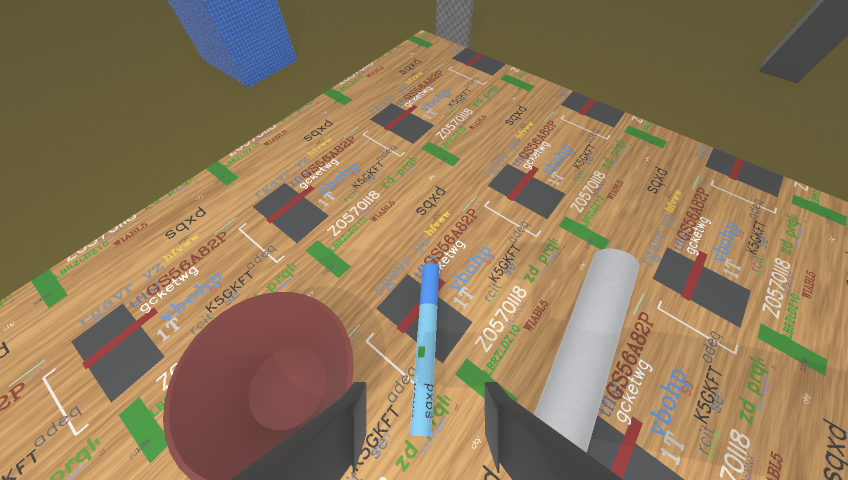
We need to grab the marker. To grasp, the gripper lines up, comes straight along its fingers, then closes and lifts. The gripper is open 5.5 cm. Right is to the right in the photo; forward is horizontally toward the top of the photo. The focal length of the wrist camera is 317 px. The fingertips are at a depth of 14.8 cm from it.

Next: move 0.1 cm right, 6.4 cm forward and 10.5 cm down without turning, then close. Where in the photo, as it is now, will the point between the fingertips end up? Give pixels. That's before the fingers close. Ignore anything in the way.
(427, 330)

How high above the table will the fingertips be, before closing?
1.4 cm

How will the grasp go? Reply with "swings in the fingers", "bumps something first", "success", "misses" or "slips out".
success

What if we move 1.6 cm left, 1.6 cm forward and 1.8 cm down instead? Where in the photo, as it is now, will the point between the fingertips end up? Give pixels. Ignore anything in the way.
(396, 375)

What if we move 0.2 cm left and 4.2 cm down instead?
(422, 412)
